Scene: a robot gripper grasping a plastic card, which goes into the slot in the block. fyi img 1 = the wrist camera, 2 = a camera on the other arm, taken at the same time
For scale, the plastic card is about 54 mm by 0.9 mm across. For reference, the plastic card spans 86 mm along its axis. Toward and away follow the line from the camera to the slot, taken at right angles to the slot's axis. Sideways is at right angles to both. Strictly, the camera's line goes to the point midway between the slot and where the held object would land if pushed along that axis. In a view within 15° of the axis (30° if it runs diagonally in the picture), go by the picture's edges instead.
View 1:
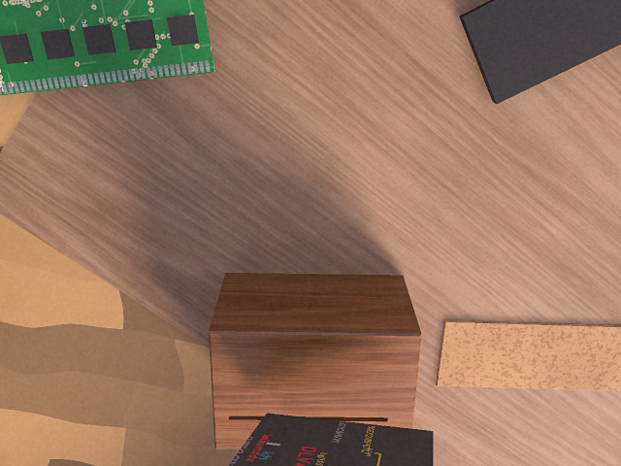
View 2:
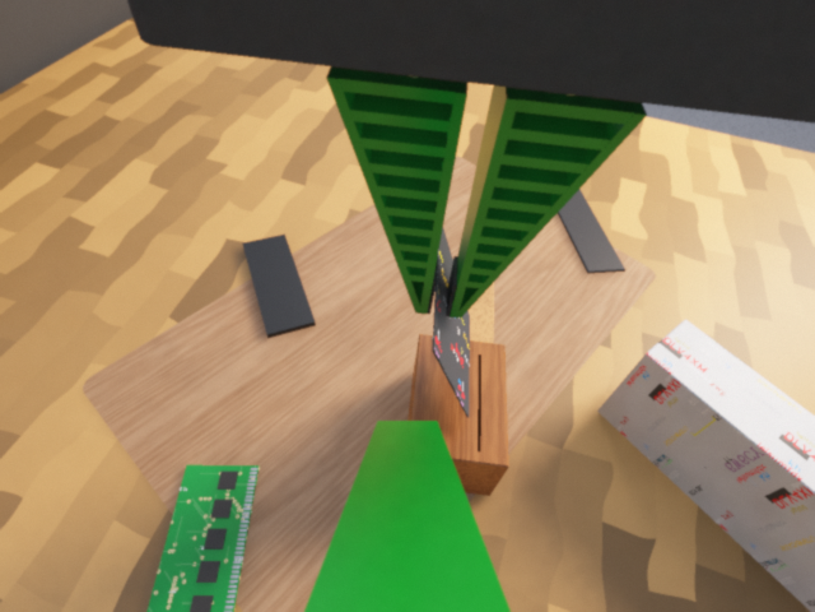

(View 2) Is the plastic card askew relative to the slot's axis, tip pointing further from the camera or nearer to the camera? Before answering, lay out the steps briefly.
Tip at (468, 364)
50 mm back along its center line: (452, 322)
If it were straight, that would be at (488, 303)
The difference has a component of 25.6 px nearer to the camera
At about 1.84 px/mm, that's 25.6 / 1.84 = 13.9 mm
Its rear end leans asin(13.9 / 50) = 16° that way, so its tip points further from the camera
=> further
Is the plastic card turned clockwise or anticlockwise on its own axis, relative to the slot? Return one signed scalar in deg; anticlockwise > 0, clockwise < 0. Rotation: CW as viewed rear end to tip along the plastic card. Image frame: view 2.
+1
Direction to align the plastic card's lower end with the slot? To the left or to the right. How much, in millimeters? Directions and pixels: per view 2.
11.2 mm right
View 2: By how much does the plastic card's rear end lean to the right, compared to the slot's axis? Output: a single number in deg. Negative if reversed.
-13
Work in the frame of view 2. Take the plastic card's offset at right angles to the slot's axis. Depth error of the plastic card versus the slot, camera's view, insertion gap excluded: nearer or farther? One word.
farther
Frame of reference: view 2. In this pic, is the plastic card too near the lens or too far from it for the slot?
Too far
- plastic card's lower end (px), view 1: (347, 422)
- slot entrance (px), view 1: (308, 418)
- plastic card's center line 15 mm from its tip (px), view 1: (340, 442)
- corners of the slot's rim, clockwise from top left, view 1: (230, 415), (386, 417), (385, 421), (230, 419)
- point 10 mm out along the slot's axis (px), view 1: (308, 438)
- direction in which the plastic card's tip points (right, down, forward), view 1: [0.20, -0.08, 0.98]
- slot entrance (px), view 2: (479, 399)
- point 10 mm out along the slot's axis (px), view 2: (483, 390)
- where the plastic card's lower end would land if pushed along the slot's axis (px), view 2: (464, 376)
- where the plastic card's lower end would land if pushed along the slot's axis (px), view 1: (345, 400)
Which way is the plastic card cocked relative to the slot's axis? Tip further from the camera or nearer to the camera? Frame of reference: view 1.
further
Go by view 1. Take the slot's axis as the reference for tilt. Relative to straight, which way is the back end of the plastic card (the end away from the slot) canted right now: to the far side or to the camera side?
Camera side
